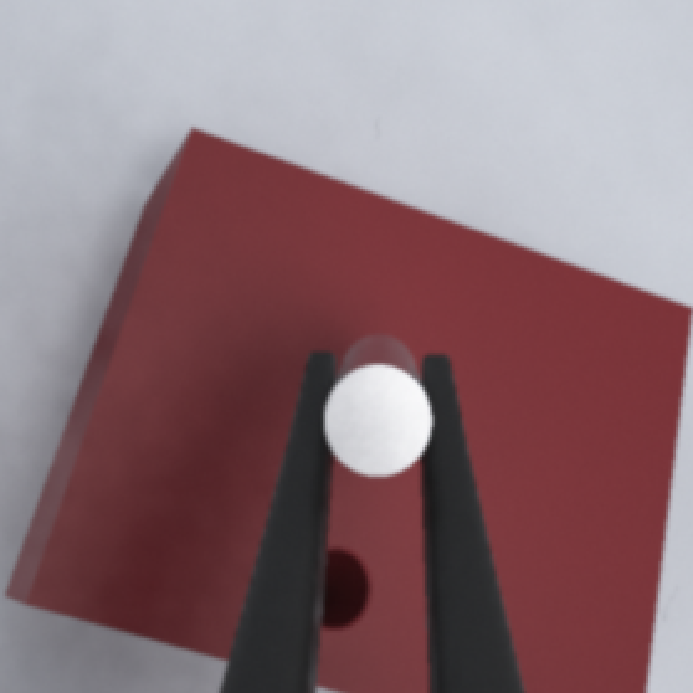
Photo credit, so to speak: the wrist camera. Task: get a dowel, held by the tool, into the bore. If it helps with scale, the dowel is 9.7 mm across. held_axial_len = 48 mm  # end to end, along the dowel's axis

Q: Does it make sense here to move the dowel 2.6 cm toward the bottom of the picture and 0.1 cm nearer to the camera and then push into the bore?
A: No. Tilt the dowel's tail end 9° toward the top of the picture and 20° further from the camera, pivoting on its tip. Then make that move, and slide it straight in.
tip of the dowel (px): (378, 373)
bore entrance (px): (336, 588)
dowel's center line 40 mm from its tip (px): (378, 409)
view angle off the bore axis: 17°
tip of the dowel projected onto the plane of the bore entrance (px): (317, 398)
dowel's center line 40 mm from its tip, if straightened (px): (504, 320)
